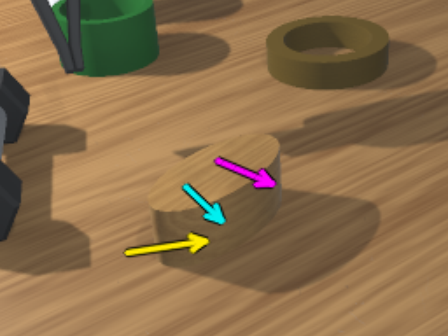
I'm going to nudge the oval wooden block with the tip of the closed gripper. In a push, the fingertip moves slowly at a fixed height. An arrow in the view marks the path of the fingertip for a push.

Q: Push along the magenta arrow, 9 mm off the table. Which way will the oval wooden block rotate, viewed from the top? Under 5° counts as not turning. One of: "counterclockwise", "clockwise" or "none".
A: clockwise
